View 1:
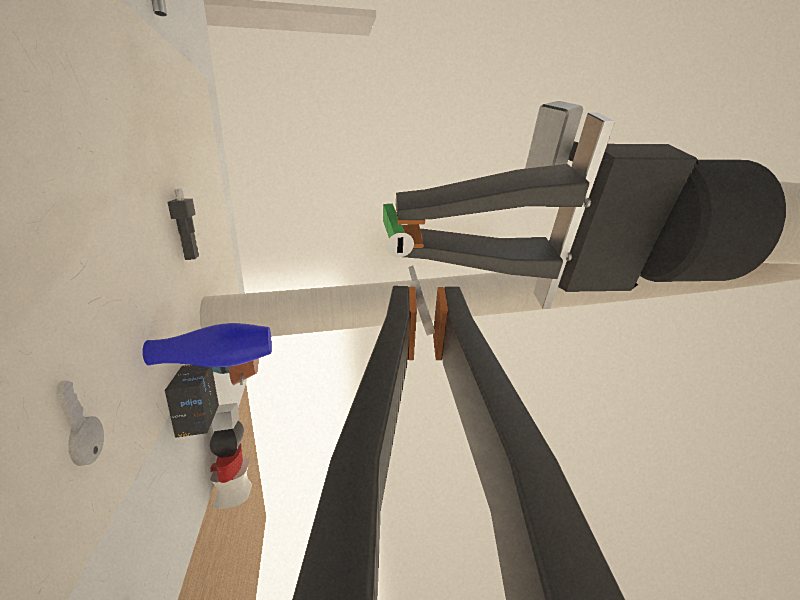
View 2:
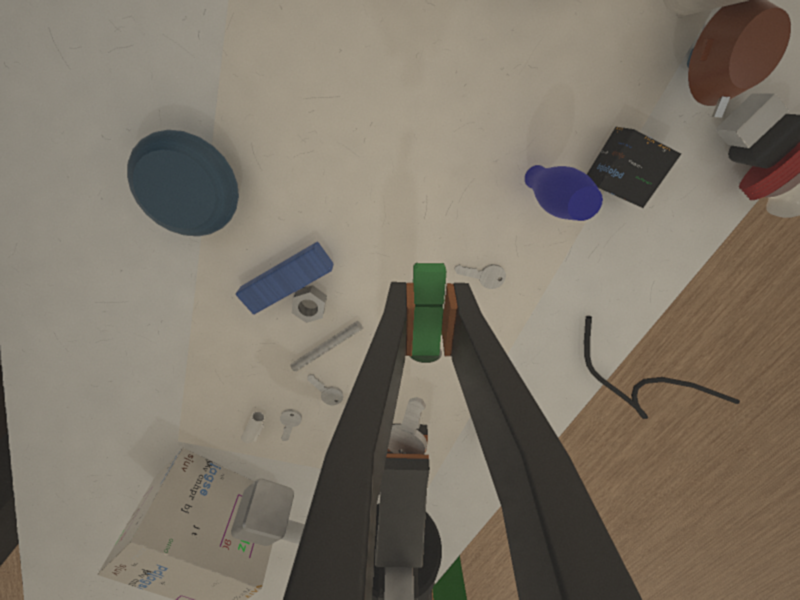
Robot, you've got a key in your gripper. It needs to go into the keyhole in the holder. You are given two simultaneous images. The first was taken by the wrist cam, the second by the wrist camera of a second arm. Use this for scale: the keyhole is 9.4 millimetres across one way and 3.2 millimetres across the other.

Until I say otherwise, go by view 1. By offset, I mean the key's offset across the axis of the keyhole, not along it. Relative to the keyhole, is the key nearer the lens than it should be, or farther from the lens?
Nearer
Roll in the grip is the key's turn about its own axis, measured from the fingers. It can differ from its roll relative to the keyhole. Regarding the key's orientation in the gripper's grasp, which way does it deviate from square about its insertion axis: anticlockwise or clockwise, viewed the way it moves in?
Anticlockwise
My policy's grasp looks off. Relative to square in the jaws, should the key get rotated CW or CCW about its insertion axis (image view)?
CW
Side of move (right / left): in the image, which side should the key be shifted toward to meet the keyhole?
Left
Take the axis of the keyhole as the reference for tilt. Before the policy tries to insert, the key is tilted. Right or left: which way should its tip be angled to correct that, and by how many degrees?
Left, 2 degrees
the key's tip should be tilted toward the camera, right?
yes
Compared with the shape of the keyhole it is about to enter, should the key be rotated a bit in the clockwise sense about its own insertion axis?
Yes
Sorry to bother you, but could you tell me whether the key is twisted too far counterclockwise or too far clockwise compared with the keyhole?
Counterclockwise
